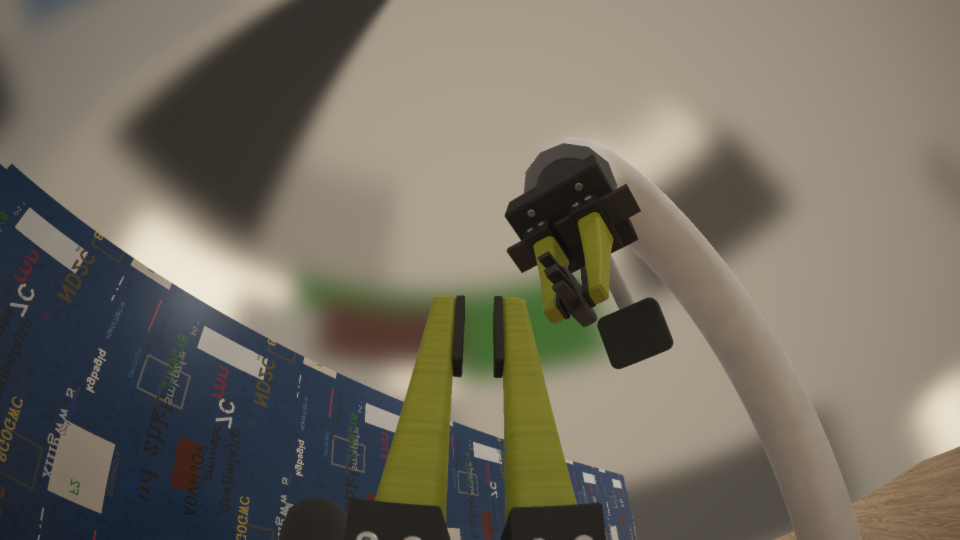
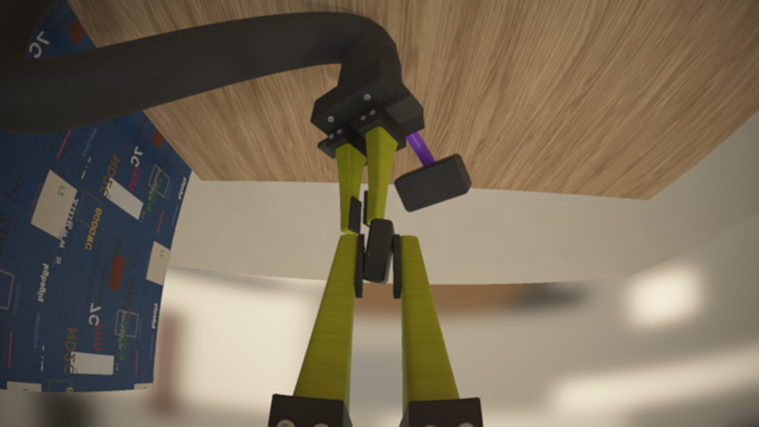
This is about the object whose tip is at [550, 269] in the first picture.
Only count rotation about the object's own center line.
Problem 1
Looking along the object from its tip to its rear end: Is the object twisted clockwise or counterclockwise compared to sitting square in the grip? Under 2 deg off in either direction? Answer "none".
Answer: counterclockwise
